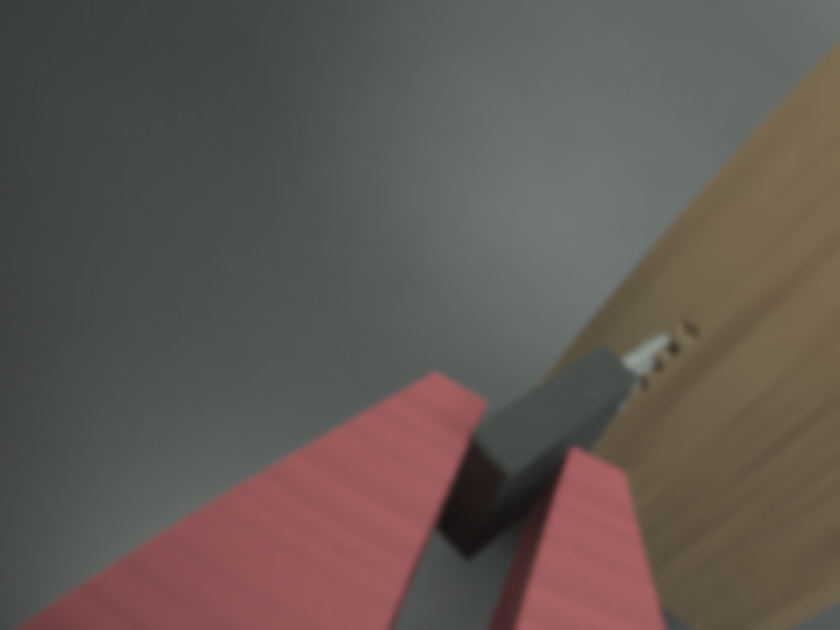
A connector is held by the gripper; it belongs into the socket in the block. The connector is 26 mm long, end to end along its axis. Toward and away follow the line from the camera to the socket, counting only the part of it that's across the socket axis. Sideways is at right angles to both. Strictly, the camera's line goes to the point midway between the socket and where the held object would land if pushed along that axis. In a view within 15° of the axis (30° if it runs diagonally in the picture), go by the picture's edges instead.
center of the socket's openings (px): (662, 357)
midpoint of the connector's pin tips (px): (641, 371)
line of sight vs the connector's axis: 44 deg
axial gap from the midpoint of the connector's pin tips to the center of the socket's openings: 5.1 mm
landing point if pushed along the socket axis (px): (662, 346)
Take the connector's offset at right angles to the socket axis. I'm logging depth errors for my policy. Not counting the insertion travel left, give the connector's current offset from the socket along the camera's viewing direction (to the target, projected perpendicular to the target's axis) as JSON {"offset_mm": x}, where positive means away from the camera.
{"offset_mm": -1.2}
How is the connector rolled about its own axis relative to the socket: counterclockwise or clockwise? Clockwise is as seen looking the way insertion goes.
counterclockwise
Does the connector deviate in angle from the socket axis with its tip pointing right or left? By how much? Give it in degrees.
right, 9 deg
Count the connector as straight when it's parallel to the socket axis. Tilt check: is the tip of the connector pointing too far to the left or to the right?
right
